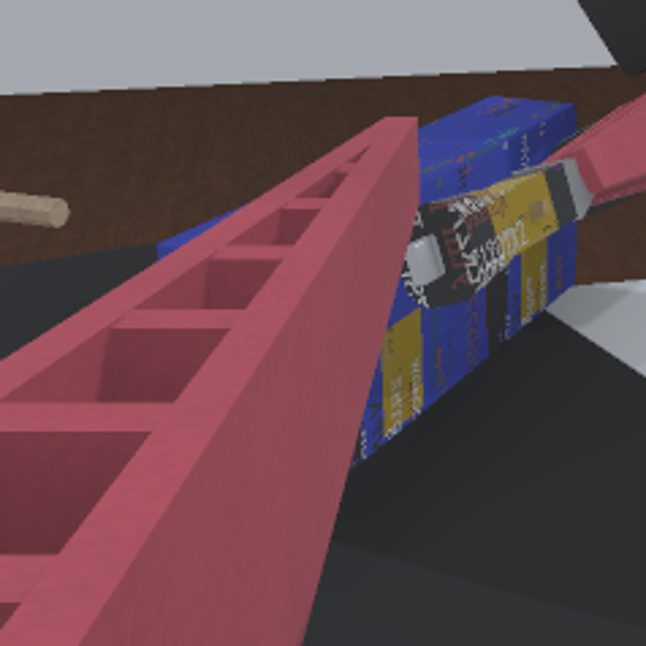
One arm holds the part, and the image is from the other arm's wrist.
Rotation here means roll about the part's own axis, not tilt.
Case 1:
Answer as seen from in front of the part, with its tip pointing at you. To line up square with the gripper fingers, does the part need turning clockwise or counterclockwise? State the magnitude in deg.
Counterclockwise, 13°
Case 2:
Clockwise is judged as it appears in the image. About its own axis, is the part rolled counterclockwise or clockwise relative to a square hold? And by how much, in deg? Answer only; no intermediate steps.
Clockwise, 13°
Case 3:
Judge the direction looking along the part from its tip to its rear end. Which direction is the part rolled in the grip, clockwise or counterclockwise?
Clockwise
